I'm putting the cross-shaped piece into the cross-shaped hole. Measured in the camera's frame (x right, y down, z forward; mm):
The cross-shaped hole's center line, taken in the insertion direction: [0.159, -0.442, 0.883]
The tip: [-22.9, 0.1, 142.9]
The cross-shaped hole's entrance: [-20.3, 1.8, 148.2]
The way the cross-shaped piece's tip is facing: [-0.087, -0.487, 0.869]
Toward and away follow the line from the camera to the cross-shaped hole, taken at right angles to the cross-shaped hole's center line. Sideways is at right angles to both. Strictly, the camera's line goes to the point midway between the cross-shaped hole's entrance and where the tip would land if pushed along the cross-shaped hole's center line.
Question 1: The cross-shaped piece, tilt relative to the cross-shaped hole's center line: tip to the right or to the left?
Left

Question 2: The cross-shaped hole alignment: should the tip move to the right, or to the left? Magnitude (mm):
Right, 3.7 mm

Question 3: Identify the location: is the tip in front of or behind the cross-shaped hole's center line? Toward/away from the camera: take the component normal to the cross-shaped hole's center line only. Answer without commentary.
In front
